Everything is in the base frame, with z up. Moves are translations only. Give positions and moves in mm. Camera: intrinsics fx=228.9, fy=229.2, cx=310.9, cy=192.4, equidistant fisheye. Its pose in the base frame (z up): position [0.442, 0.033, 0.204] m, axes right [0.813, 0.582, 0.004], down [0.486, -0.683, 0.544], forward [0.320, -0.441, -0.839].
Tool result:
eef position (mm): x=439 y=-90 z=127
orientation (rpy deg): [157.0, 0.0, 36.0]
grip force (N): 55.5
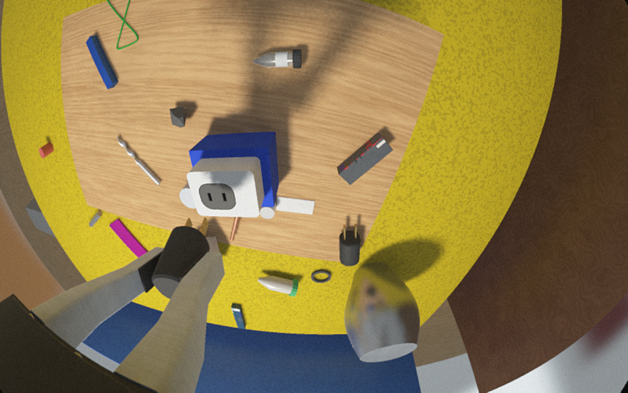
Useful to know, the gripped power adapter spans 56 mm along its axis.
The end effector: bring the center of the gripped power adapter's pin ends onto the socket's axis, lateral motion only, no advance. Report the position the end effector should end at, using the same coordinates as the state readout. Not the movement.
x=442 y=-88 z=127
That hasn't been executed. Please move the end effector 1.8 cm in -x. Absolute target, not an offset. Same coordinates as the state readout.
x=421 y=-90 z=127
